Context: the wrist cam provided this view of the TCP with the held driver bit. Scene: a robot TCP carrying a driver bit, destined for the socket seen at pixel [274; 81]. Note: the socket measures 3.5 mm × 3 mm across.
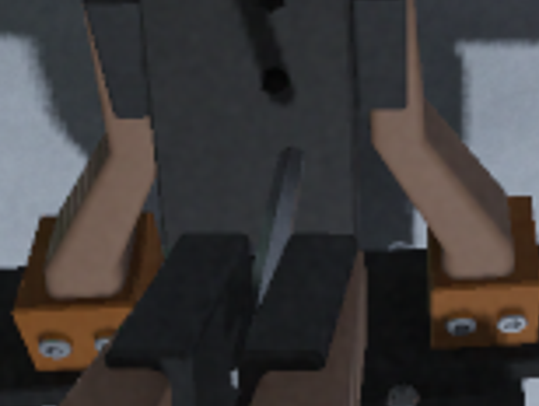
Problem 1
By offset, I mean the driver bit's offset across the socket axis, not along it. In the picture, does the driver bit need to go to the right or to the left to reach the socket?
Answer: It needs to go to the left.
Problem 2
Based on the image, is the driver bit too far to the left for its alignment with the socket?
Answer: No
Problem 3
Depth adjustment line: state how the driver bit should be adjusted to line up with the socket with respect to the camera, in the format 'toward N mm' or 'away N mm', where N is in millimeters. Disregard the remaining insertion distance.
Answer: toward 6.7 mm
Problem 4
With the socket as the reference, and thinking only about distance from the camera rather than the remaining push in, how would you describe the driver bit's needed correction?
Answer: Closer to the camera
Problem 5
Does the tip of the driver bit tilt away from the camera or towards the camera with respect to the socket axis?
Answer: Towards
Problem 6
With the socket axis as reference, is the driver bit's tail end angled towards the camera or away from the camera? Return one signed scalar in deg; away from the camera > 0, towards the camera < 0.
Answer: +4
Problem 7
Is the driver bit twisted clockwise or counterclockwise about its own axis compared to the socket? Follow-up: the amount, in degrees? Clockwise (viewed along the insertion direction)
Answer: Can't tell exactly from this view: somewhere between 13° clockwise and 20° counterclockwise. A closer look or another angle would help.
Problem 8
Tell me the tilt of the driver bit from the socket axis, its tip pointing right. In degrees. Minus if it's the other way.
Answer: +1
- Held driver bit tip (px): [292, 156]
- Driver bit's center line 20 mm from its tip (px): [270, 264]
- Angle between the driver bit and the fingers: 9°
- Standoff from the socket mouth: 0.0049 m
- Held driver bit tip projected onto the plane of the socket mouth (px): [295, 137]
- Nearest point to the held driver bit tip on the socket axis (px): [270, 98]
